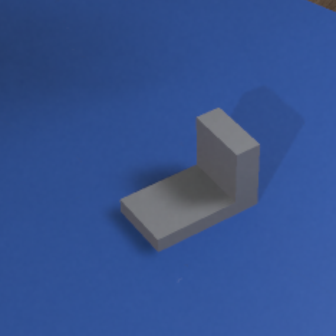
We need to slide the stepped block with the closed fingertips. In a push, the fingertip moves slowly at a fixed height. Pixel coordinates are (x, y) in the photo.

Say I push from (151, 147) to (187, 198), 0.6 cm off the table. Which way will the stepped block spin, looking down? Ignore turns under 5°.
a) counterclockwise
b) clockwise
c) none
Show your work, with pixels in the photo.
In the photo, it goes mostly down.
The center of mass is at (206, 180). Projected to the push's height, it's at (206, 193).
The push's line passes left of the center of mass.
Pushing down, left of the center of mass, turns it counterclockwise.
Answer: a
